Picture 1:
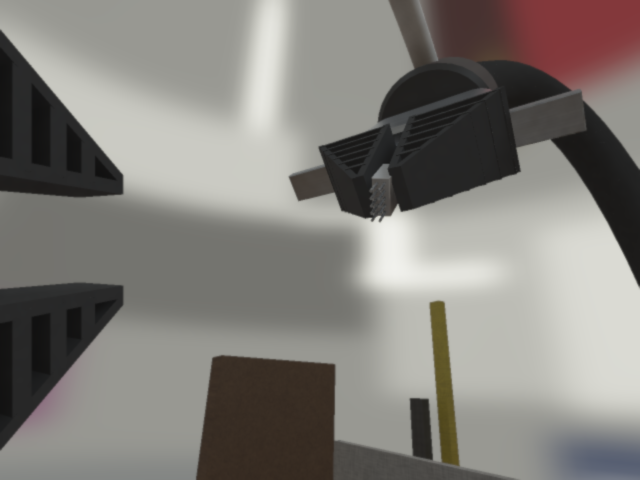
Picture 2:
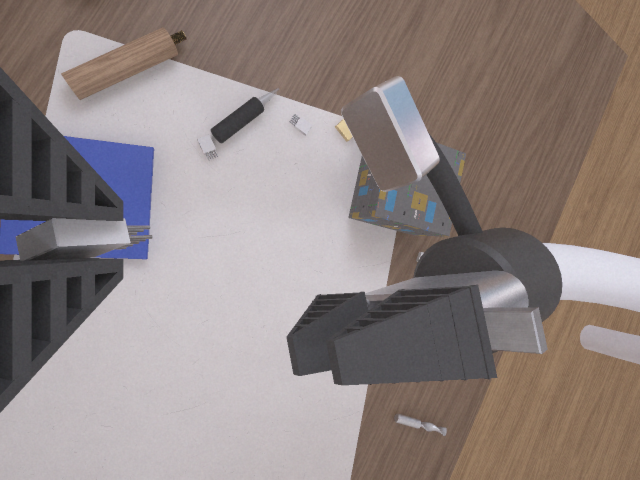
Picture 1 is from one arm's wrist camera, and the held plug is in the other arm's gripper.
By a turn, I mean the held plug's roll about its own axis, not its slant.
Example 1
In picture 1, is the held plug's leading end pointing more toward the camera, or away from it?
Toward

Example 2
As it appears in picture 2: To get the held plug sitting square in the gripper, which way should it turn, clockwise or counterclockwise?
Clockwise
